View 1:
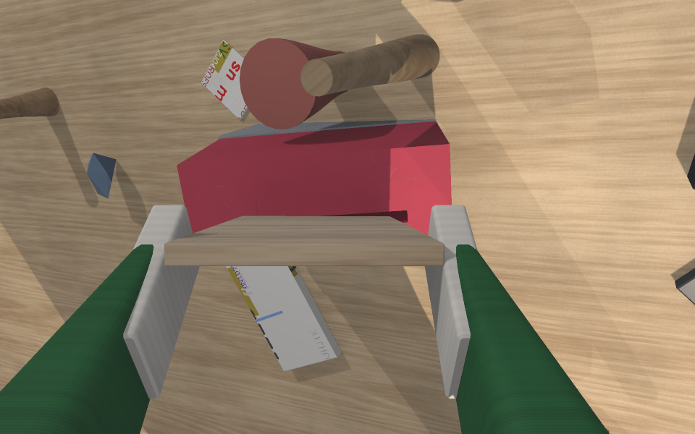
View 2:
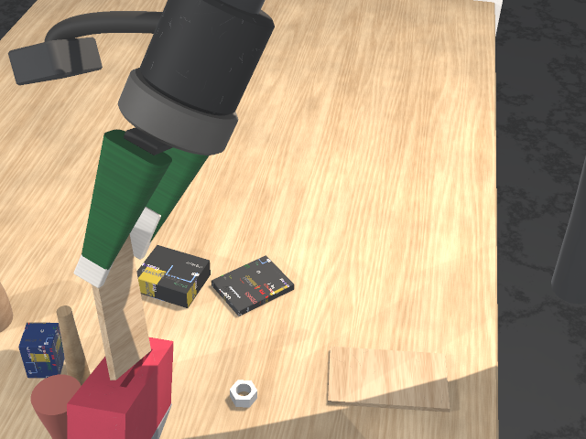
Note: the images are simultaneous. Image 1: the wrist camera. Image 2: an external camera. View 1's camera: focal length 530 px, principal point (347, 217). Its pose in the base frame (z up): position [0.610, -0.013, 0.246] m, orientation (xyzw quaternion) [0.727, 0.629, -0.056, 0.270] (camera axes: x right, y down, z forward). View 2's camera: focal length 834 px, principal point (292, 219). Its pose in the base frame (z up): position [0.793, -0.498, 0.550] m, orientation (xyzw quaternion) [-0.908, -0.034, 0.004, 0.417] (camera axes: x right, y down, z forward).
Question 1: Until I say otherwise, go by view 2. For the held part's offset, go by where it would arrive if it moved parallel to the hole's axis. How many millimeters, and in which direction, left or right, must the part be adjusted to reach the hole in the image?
4 mm, right
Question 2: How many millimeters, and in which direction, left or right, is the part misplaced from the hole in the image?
4 mm, left
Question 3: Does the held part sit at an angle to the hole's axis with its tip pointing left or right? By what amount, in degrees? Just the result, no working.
Right, 11 degrees
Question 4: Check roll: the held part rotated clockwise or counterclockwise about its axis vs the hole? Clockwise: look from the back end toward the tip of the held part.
Clockwise
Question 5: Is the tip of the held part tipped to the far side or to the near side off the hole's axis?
Near side
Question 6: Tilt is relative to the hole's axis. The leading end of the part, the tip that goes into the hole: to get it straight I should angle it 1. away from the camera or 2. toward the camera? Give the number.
1
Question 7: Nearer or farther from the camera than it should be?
nearer
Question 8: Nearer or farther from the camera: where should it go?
farther
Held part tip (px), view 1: (316, 222)
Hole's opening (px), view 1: (335, 221)
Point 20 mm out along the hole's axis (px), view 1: (330, 239)
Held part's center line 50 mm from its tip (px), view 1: (312, 233)
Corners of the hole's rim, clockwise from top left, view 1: (263, 219), (407, 210), (407, 222), (265, 231)
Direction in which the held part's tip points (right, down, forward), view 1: [-0.04, -0.06, 1.00]
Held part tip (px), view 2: (131, 364)
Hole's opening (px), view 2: (136, 366)
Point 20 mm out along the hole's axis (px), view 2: (137, 342)
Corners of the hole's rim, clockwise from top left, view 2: (146, 348), (153, 349), (126, 387), (119, 386)
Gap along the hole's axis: 5 mm
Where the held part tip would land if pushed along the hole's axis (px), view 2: (131, 370)
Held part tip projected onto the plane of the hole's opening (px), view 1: (318, 217)
